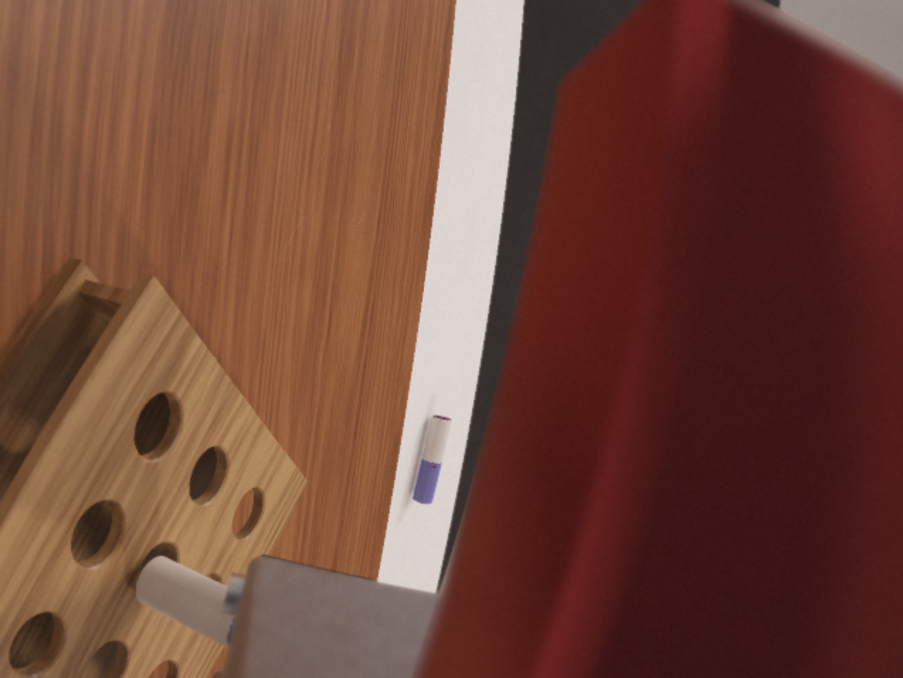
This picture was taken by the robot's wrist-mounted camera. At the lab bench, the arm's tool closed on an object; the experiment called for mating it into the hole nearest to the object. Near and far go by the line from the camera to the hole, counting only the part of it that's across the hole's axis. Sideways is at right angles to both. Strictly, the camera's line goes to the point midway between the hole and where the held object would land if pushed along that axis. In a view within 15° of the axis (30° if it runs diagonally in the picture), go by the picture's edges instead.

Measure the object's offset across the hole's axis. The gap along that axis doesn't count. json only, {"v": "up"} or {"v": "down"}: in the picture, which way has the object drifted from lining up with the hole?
{"v": "down"}

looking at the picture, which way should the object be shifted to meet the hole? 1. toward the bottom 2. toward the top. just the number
2

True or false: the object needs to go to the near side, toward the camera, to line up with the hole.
False

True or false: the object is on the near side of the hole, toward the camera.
True

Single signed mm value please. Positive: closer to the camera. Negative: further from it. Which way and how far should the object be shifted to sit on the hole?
-4.3
